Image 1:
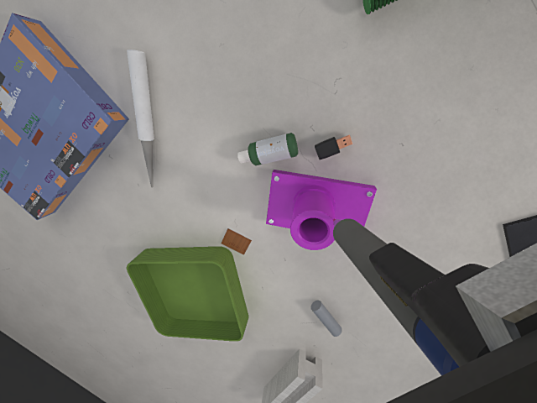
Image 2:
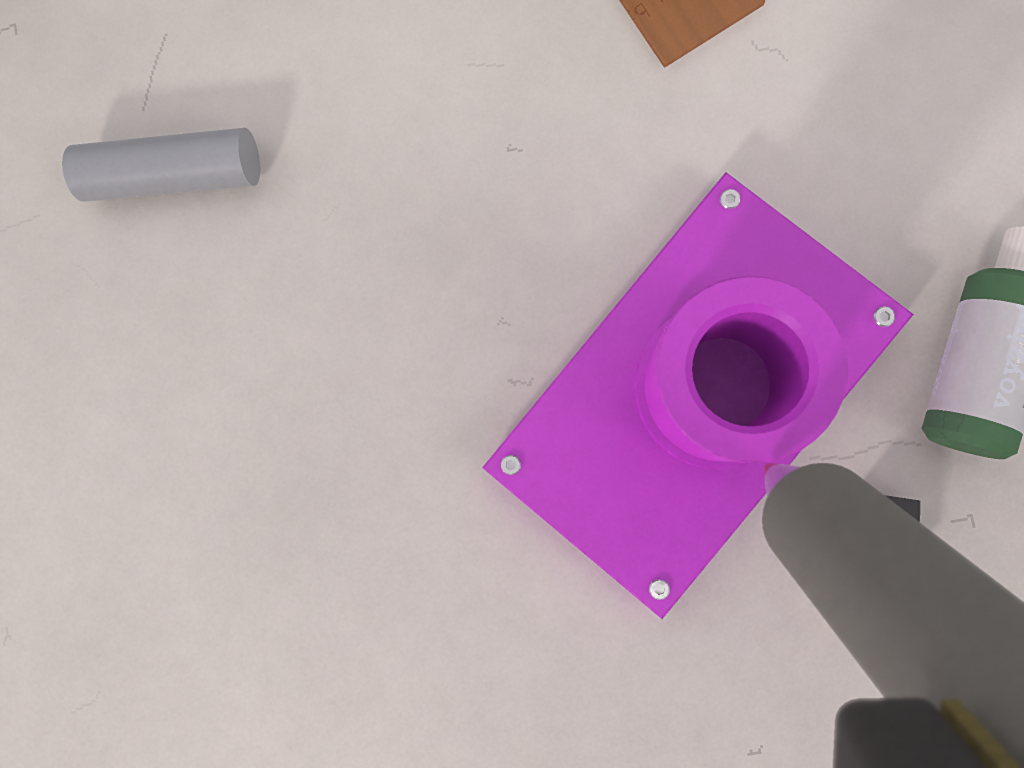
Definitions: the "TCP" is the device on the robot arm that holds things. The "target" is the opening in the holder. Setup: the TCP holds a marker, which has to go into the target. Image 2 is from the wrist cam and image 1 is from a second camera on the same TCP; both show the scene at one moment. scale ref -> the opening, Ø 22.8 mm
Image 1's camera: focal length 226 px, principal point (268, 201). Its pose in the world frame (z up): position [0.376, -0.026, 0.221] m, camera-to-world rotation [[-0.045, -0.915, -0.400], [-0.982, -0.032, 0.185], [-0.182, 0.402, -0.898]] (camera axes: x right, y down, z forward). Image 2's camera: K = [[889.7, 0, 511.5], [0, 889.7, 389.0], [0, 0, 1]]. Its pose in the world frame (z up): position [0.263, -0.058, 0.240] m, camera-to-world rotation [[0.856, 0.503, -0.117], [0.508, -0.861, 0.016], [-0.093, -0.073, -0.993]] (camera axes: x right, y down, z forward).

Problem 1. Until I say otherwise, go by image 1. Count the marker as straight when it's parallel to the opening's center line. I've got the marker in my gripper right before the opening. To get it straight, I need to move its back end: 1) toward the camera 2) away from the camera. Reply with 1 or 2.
2

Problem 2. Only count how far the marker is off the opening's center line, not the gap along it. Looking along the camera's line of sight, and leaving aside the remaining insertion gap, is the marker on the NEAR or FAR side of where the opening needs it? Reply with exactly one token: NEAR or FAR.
NEAR

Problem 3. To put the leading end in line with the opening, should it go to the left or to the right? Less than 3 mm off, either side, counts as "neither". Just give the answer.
left

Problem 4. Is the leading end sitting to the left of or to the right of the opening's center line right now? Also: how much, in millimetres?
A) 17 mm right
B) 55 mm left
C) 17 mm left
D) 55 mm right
A

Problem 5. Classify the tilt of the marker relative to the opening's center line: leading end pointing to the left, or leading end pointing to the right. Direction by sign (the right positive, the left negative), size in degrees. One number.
-12

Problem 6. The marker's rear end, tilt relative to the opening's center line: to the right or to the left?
right
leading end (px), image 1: (334, 220)
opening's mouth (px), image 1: (313, 231)
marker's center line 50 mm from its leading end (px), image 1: (360, 245)
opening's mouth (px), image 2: (751, 368)
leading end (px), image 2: (768, 467)
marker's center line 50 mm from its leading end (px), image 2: (871, 570)
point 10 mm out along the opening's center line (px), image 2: (761, 363)
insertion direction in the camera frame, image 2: [0.09, 0.07, 0.99]
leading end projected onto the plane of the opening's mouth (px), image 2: (766, 467)
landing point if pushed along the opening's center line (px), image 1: (334, 218)

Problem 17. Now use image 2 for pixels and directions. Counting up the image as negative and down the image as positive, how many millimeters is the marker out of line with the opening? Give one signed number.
+19 mm

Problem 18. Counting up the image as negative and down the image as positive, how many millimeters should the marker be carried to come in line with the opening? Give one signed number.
-19 mm
